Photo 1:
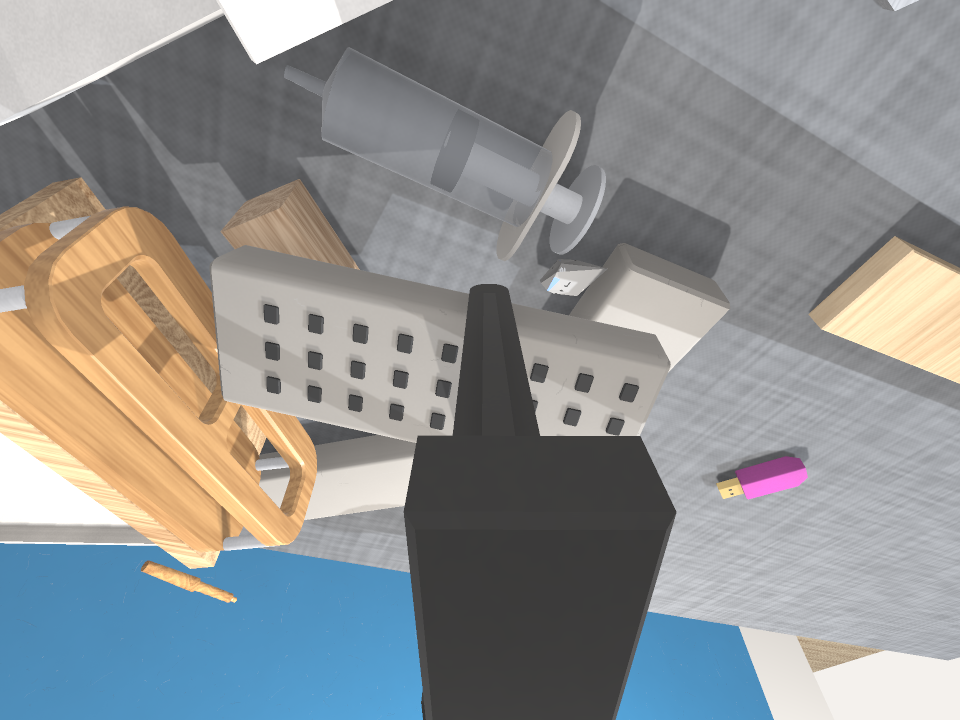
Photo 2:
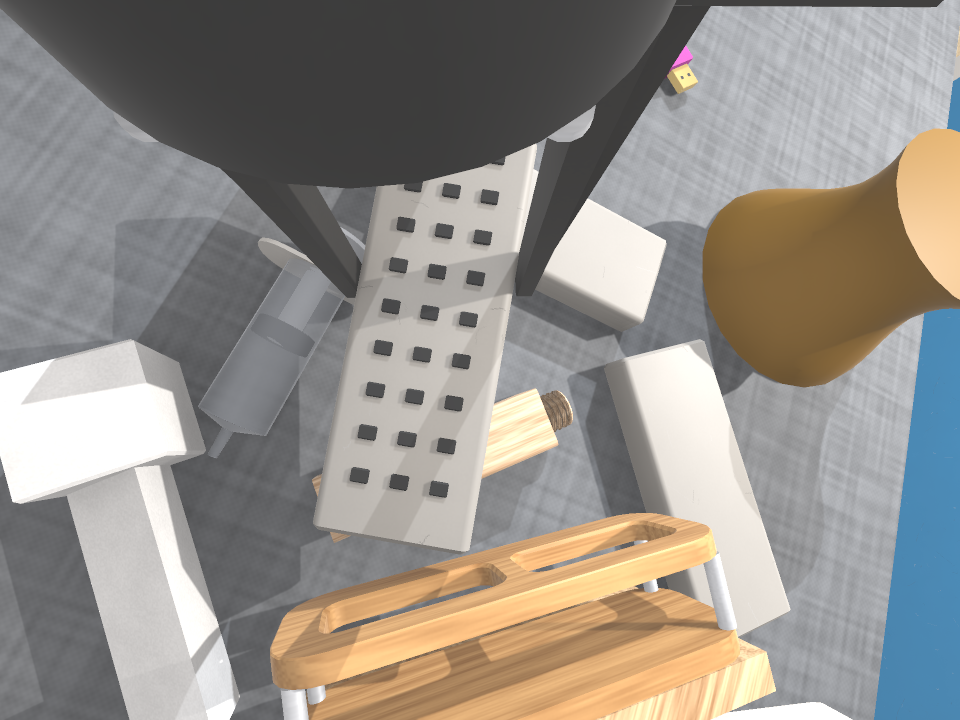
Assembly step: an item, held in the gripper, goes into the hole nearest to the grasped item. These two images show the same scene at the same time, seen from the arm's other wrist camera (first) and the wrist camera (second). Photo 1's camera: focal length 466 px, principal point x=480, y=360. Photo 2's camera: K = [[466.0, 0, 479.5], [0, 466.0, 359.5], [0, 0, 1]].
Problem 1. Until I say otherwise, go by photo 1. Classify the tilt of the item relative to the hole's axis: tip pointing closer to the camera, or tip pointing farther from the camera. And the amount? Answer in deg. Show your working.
If it were straight, the item would be seen about 57° from end-on
It's seen about 61° from end-on
Its tail end leans 61 - 57 = 4° farther from the camera, so its tip points closer to the camera
Final answer: closer, 4°

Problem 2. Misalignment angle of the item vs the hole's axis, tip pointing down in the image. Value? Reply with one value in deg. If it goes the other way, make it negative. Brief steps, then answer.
Tip at x=231, y=324
50 mm back along its center line: x=398, y=360
If it were straight, that would be at x=397, y=299
The difference has a component of 61.2 px down in the image
At about 3.51 px/mm, that's 61.2 / 3.51 = 17.4 mm
Its tail end leans asin(17.4 / 50) = 20° that way, so its tip points up in the image
Final answer: -20

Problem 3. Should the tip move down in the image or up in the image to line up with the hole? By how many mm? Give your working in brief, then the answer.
Tip at x=231, y=324, hole at x=180, y=345
Gap along the axis ≈ 17.0 mm
Pushed straight in, it lands at x=178, y=332
Its miss has a component of 13.2 px up in the image
Scale that way ≈ 3.42 px/mm
Offset = 13.2 / 3.42 = 3.9 mm
Final answer: down, 3.9 mm

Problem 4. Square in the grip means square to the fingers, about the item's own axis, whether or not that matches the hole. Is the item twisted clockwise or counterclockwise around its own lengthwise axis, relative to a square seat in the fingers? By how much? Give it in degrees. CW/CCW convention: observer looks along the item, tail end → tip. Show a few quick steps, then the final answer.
Across its tip, its midline runs from x=226, y=255 to x=236, y=383
Square in the fingers, that would run from x=225, y=255 to x=237, y=383
So it's rolled about 1° clockwise
Final answer: clockwise, 1°

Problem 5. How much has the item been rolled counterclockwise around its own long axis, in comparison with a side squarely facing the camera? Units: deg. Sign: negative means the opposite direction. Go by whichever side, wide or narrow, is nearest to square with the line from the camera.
31

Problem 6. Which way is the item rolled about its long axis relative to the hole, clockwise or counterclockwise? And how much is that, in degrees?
clockwise, 15°

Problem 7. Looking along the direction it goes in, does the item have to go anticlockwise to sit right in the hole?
Yes
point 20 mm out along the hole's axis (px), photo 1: x=243, y=336
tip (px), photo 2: x=394, y=533
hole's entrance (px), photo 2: x=414, y=593
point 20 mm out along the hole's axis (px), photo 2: x=403, y=522
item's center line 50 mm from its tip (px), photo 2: x=424, y=366
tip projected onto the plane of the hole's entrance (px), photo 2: x=403, y=593

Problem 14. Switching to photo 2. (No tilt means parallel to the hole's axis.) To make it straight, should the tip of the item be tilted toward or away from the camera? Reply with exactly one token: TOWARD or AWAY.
TOWARD

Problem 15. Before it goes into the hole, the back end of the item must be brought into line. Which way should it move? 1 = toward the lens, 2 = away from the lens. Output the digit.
2
